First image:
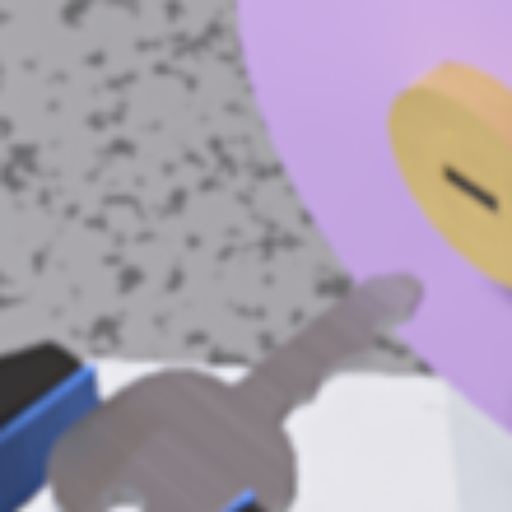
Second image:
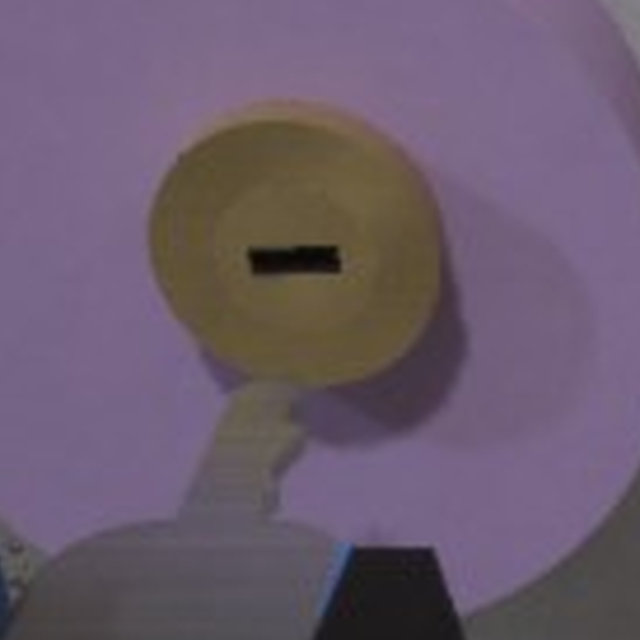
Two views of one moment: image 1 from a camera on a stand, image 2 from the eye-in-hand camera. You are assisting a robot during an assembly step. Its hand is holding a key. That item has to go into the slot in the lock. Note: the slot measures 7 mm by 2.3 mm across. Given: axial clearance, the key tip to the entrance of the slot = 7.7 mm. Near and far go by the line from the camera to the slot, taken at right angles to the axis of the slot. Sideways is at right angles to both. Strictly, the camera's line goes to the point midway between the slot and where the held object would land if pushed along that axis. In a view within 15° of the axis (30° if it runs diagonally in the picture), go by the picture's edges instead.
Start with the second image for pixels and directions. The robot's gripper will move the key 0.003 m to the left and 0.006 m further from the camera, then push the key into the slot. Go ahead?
No. That move goes the wrong way. Move the key 0.003 m to the left and 0.006 m nearer to the camera. Then slide it straight in.
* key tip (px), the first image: [416, 283]
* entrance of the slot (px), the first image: [471, 189]
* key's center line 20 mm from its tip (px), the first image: [260, 406]
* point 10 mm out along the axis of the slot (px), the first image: [396, 249]
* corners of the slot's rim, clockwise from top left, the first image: [444, 162], [498, 199], [499, 216], [446, 179]
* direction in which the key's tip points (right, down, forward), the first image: [0.73, -0.48, 0.49]
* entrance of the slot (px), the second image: [294, 260]
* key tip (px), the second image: [285, 384]
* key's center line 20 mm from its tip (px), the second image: [225, 530]
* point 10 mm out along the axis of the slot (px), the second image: [268, 317]
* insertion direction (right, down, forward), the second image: [-0.01, -0.57, 0.82]
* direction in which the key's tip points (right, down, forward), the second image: [0.00, -0.57, 0.82]
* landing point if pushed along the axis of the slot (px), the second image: [304, 337]
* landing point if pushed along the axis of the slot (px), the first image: [474, 237]
